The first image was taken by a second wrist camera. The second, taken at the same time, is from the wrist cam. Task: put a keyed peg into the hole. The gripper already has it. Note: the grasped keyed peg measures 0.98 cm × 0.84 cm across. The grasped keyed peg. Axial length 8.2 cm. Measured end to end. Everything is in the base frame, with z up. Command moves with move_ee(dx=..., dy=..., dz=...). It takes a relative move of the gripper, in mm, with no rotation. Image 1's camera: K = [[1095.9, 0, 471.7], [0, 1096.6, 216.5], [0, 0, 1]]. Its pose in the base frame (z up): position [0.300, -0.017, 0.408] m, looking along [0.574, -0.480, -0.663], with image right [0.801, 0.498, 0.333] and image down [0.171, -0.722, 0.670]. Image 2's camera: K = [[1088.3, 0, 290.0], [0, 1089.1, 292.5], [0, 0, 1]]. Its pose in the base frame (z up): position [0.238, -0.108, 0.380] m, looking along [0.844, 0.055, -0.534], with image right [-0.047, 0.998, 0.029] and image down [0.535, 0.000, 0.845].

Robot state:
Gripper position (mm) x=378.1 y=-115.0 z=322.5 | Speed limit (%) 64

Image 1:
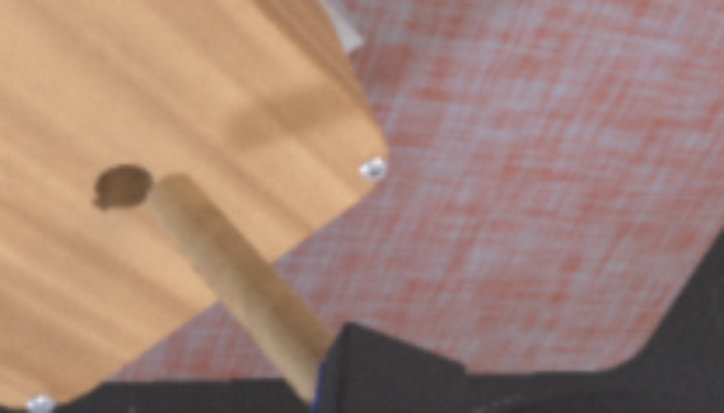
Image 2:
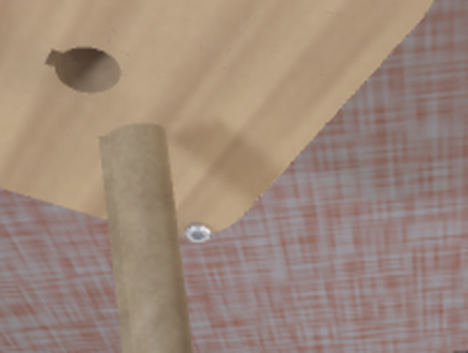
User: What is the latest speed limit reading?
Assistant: 64%
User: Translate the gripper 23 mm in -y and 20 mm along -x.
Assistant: move_ee(dx=-20.0, dy=-23.0, dz=0.0)
